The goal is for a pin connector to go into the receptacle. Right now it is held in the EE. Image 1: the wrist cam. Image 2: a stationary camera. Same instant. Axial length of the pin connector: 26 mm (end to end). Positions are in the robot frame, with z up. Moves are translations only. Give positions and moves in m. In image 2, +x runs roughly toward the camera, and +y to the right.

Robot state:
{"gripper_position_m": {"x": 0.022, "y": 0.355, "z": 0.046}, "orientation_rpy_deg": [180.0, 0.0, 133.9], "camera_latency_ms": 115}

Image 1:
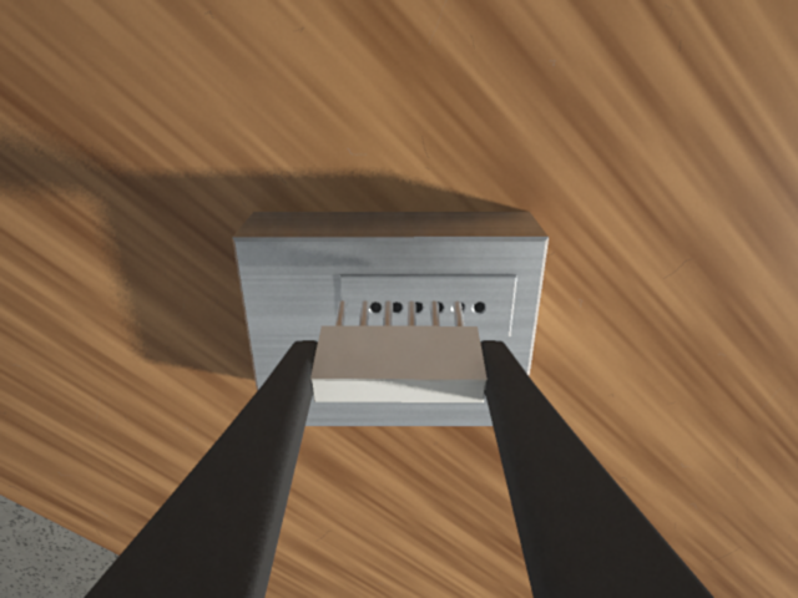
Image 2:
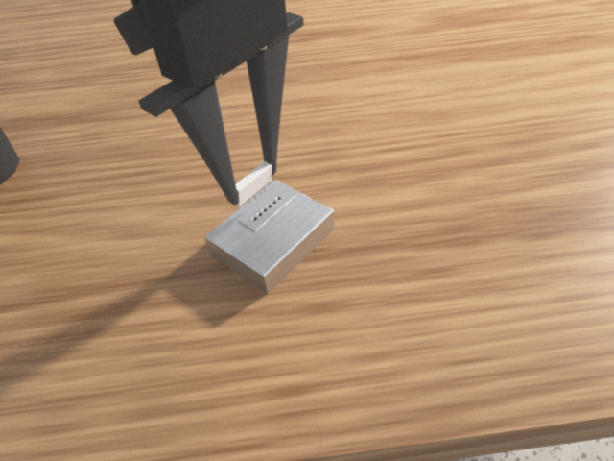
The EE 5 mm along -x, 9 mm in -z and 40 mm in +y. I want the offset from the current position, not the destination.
{"x": -0.005, "y": 0.040, "z": -0.009}

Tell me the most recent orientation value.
[180.0, 0.0, 133.9]

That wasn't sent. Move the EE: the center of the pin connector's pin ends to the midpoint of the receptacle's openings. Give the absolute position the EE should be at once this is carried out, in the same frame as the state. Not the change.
{"x": 0.022, "y": 0.364, "z": 0.037}
